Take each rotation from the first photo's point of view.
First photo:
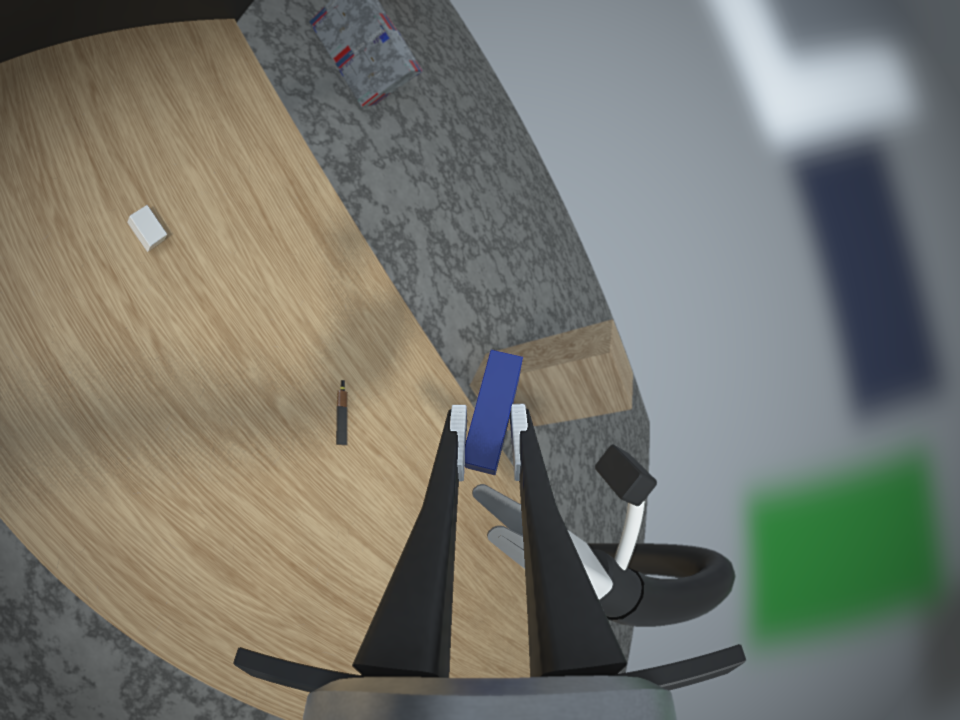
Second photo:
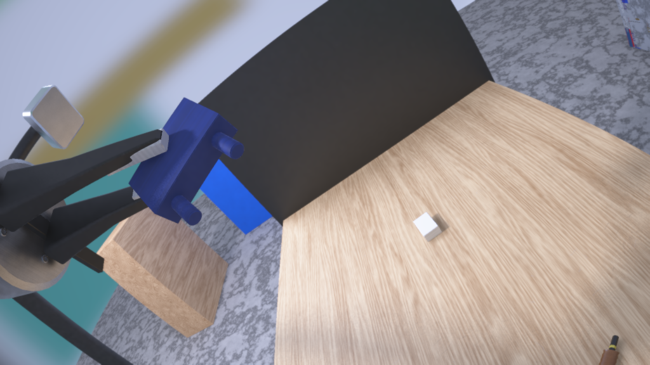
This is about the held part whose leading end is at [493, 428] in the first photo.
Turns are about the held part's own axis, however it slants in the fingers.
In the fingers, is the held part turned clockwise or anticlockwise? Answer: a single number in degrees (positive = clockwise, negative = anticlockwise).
14.7
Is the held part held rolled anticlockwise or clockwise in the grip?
clockwise
